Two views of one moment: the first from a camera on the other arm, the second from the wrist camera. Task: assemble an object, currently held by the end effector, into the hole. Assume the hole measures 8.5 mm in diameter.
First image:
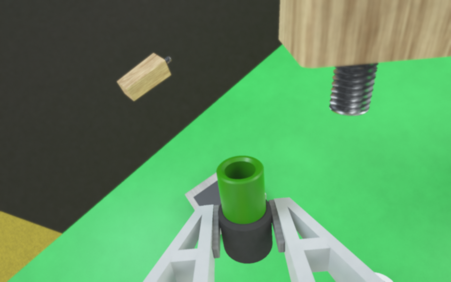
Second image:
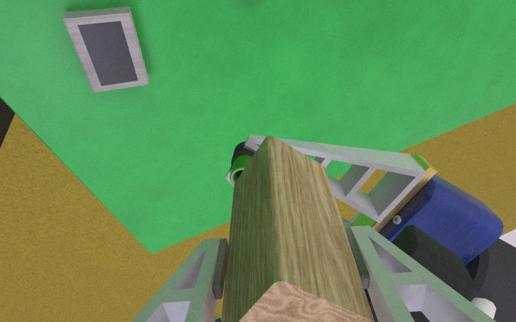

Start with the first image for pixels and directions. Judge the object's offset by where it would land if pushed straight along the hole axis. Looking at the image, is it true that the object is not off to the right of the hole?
No
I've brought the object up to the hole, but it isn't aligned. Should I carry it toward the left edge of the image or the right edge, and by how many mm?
The left edge, 25.1 mm
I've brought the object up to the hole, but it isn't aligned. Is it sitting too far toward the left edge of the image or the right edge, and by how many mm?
The right edge, 25.1 mm
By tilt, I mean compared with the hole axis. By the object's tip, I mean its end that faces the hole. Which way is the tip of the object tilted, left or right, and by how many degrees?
Left, 2 degrees
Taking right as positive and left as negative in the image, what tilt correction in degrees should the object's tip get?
2°
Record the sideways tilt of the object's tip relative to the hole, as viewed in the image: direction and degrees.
Left, 2°
